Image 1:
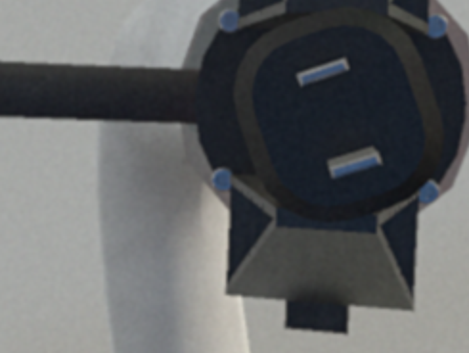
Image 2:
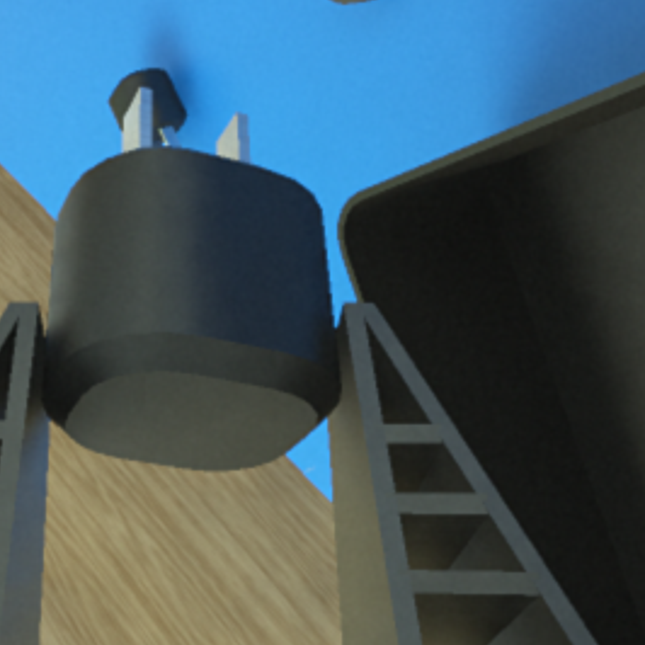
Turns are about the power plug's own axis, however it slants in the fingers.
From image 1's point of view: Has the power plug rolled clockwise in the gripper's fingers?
No
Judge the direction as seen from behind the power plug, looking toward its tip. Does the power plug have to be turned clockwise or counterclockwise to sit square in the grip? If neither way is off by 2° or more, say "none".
Counterclockwise
